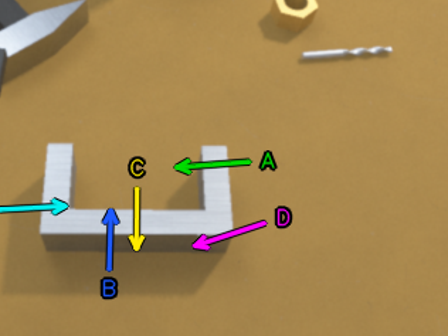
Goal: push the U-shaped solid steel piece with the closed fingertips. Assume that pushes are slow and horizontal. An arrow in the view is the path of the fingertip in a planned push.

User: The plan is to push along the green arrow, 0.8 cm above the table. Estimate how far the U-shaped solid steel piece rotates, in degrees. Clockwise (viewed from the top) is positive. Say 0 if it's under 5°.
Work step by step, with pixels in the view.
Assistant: The push goes from (248, 161) to (177, 167).
In the view, it goes mostly left.
The center of mass is at (136, 211). Projected to the push's height, it's at (136, 216).
The push's line passes above the center of mass.
Pushing left, above the center of mass, turns it counterclockwise.
Answer: -13
